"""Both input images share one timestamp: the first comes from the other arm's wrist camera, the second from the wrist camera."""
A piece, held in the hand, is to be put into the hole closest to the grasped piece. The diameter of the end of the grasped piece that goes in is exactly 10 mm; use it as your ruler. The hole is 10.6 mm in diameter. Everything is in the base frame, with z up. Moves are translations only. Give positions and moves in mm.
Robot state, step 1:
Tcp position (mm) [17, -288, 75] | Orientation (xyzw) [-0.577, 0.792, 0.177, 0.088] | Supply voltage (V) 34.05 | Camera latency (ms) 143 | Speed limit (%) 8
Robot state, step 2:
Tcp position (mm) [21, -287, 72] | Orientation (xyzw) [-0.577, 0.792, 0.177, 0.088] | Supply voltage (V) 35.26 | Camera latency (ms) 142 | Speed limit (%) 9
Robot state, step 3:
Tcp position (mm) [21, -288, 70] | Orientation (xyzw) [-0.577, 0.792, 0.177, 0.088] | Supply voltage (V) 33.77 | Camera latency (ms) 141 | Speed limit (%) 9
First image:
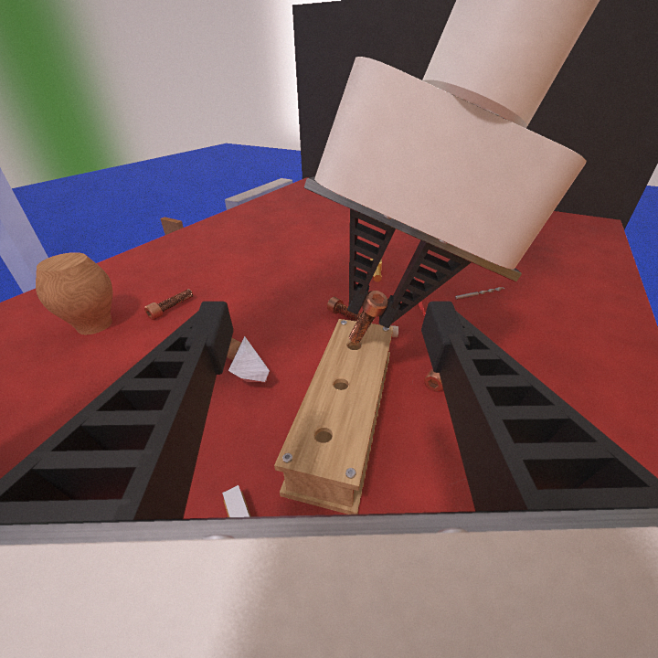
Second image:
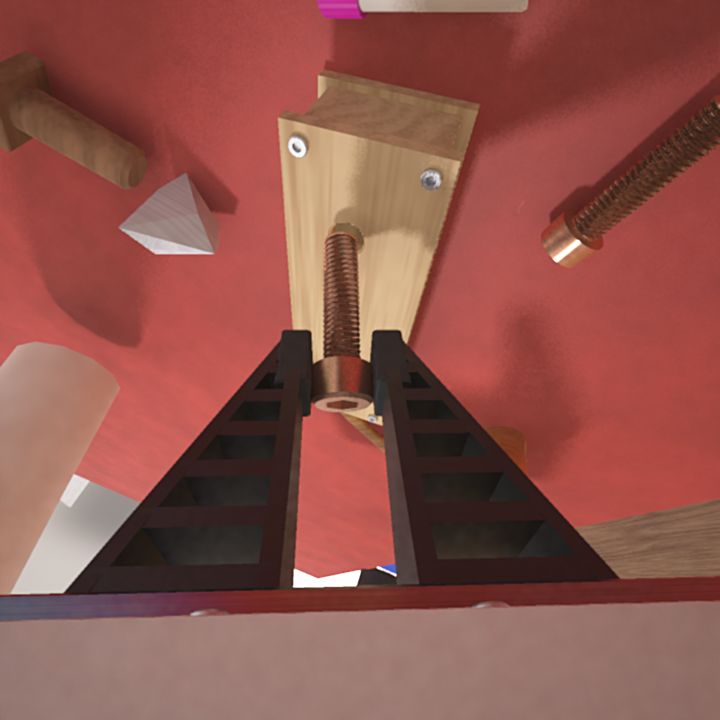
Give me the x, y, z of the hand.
[21, -288, 70]
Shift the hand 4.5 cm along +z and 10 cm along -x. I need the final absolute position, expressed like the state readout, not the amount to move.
[-79, -288, 115]
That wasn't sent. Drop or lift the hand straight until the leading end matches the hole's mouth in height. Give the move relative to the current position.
[0, 0, -5]
